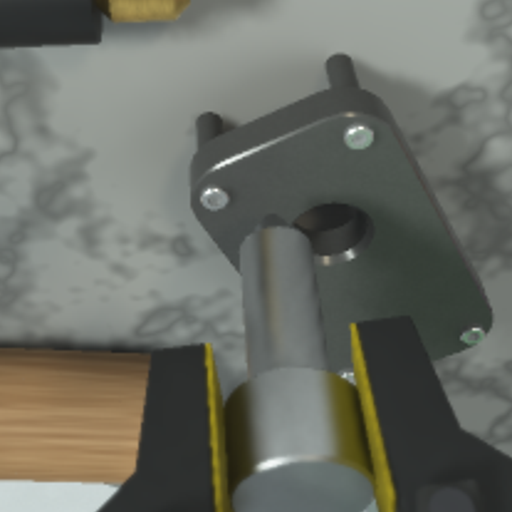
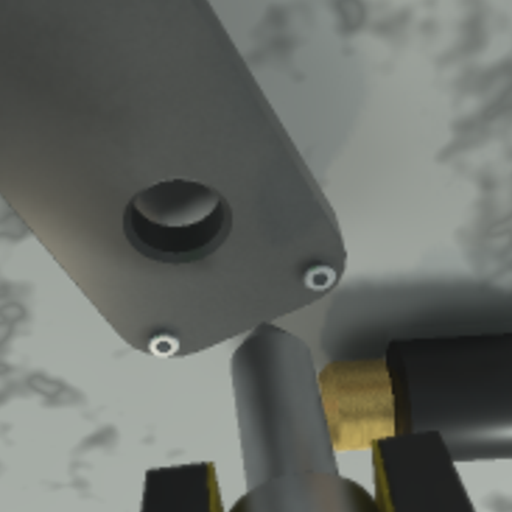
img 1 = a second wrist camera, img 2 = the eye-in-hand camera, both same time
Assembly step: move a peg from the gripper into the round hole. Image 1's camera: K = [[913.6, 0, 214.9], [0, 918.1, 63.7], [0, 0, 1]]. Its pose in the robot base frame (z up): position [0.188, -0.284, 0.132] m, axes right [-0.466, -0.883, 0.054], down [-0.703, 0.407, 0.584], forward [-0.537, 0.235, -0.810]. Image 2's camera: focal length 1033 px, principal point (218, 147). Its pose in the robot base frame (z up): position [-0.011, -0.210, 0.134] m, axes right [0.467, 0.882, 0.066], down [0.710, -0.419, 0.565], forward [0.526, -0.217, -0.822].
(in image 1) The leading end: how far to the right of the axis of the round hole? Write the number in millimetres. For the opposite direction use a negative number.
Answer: -9.2
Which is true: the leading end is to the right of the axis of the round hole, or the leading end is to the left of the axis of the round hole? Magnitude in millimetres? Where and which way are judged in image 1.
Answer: Left, 9.2 mm
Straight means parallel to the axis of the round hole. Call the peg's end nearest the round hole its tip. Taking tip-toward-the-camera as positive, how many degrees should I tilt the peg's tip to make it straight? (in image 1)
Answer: -2 degrees
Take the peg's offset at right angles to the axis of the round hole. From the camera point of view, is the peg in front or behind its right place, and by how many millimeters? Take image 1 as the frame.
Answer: In front, 15.2 mm
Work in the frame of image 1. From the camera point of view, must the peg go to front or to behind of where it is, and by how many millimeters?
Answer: To behind, 15.2 mm
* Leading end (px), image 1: (272, 218)
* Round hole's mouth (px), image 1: (330, 234)
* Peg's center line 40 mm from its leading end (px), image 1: (298, 456)
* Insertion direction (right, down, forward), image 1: [-0.05, -0.58, 0.81]
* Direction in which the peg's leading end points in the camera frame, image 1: [-0.03, -0.61, 0.79]
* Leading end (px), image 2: (265, 328)
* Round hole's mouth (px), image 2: (177, 222)
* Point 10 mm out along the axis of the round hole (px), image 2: (180, 268)
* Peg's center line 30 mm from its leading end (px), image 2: (296, 502)
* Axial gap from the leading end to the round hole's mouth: 8.6 mm
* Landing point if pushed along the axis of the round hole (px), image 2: (259, 288)
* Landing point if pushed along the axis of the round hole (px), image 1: (266, 181)
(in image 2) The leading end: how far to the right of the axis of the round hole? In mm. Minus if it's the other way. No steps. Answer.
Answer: 10.8
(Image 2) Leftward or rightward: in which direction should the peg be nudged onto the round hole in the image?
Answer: Leftward
